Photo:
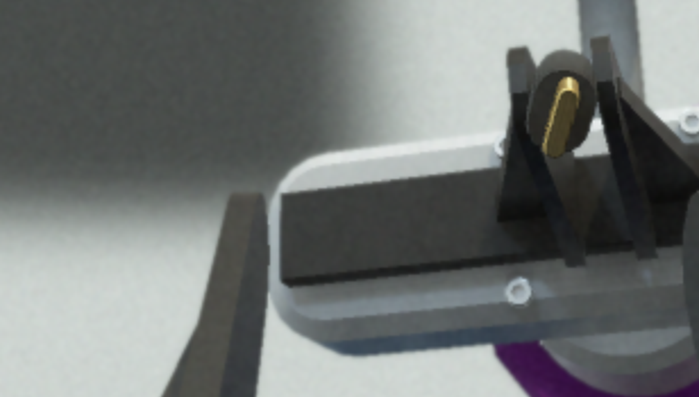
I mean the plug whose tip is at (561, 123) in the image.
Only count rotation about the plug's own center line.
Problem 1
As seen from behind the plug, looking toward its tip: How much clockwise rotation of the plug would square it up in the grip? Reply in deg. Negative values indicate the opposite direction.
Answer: +24

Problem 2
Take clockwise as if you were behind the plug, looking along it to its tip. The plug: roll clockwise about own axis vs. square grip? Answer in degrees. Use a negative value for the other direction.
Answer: -24

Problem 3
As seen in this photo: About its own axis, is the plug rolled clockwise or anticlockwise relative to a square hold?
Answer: clockwise

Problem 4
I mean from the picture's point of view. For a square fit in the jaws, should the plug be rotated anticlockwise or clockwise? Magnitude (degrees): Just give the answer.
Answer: anticlockwise, 24 degrees
